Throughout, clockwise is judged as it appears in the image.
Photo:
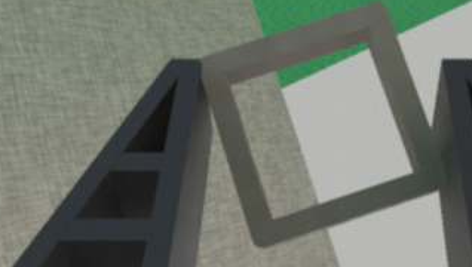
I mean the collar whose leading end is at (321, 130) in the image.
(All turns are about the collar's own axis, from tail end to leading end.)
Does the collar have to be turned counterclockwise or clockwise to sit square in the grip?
clockwise
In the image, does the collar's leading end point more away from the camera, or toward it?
away
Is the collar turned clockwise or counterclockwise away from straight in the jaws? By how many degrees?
counterclockwise, 18°
